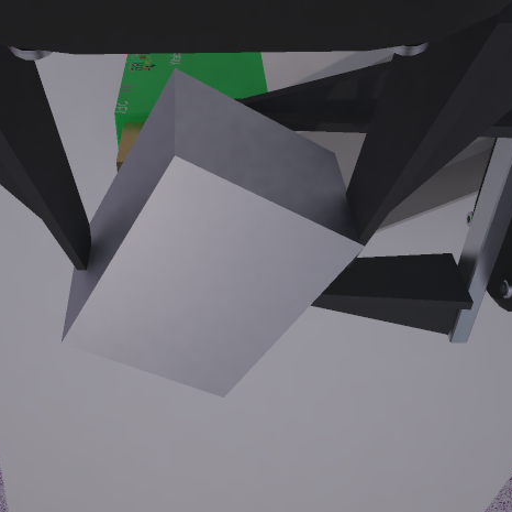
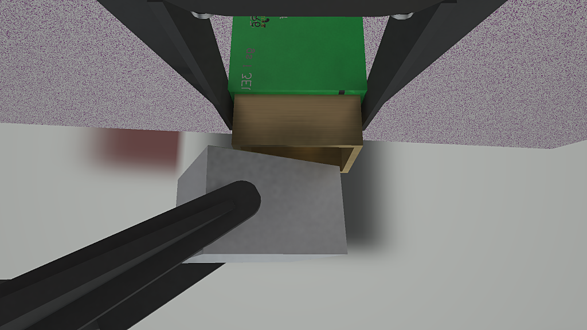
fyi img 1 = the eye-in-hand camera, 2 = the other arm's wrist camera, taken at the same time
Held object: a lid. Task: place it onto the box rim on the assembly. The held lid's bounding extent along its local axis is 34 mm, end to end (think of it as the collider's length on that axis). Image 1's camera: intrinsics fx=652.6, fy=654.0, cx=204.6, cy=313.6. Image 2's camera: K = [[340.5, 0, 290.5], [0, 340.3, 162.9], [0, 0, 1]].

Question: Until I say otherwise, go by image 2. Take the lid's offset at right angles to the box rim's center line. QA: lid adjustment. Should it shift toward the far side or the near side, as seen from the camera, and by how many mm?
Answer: Far side, 1 mm
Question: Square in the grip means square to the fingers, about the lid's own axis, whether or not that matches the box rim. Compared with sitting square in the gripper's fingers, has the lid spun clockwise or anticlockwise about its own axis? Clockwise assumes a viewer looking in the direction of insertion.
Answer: clockwise
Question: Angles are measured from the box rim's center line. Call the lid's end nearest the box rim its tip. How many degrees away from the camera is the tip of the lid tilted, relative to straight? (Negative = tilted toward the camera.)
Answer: 2°
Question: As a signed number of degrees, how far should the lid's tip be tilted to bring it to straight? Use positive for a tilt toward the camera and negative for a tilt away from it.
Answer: +2°
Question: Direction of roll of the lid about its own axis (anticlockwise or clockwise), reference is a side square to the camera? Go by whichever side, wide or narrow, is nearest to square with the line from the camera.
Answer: clockwise
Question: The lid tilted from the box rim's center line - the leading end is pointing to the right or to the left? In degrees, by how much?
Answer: 3° left
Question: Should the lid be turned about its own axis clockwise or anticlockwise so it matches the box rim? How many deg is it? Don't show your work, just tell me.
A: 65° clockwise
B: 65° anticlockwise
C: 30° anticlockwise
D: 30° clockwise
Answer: C
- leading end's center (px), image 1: (199, 201)
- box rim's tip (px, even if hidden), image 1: (194, 242)
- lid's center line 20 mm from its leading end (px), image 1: (201, 253)
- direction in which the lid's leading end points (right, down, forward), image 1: [-0.03, -0.71, 0.71]
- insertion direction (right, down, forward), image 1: [0.00, -0.67, 0.74]
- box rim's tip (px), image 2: (296, 160)
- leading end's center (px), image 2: (256, 172)
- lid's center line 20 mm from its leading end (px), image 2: (256, 221)
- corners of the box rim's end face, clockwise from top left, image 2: (231, 144), (363, 145), (347, 172), (244, 172)
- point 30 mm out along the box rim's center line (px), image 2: (296, 232)
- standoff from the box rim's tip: 6 mm
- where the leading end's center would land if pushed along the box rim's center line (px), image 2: (256, 159)
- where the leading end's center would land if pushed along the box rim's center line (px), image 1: (199, 188)
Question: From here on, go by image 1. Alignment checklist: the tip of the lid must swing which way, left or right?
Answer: right
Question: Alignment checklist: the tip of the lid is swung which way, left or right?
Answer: left
